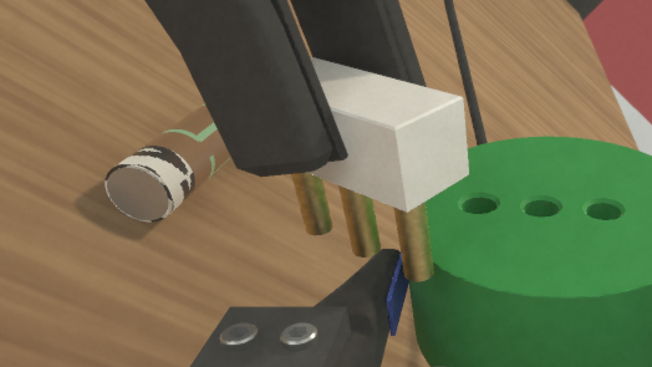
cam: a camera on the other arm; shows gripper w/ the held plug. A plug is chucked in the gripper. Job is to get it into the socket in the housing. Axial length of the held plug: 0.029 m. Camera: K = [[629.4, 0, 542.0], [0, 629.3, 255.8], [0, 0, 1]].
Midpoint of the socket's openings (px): [541, 205]
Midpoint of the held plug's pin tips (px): [367, 249]
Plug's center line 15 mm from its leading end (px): [351, 170]
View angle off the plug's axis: 57°

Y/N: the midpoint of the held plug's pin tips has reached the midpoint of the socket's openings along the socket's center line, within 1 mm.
Yes
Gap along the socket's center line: 0.6 mm
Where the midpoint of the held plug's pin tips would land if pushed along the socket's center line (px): [367, 252]

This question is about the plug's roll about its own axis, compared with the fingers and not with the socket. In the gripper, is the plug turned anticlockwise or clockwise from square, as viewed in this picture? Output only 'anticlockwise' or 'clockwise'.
clockwise

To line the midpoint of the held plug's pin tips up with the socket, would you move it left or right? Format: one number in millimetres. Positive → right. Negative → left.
31.5

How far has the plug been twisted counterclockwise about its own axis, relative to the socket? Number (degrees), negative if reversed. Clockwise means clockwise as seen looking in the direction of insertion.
-31

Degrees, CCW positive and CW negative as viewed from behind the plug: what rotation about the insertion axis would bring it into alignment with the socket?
31°

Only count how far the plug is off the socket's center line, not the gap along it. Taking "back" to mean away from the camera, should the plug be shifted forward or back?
back

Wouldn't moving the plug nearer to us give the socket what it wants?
No
